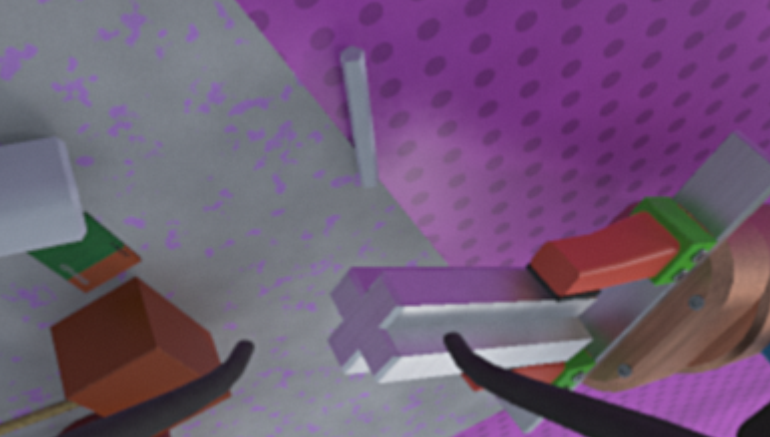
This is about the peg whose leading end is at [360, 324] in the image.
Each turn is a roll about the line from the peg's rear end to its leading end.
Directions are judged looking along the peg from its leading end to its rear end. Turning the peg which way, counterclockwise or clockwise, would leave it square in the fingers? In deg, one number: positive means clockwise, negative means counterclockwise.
-5.8
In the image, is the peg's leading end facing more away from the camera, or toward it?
Toward
